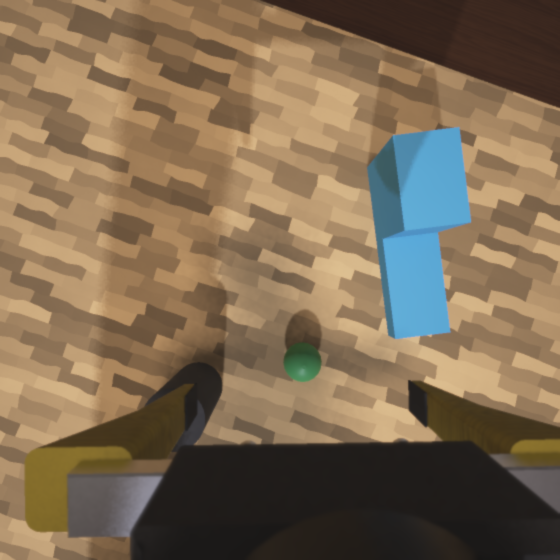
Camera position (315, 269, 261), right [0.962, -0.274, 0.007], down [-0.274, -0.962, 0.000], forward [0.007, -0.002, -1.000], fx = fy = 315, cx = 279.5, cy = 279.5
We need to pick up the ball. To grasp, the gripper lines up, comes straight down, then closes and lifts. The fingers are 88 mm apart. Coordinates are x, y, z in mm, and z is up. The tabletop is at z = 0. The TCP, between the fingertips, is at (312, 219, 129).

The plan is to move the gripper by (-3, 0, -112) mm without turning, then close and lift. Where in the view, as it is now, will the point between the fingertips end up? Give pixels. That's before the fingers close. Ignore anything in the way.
(288, 343)

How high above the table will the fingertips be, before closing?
17 mm

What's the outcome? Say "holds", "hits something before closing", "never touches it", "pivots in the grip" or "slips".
slips

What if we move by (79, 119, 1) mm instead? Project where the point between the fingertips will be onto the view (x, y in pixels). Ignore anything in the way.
(408, 69)

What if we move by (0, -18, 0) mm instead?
(315, 439)

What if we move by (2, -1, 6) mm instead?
(308, 402)

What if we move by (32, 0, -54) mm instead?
(348, 347)
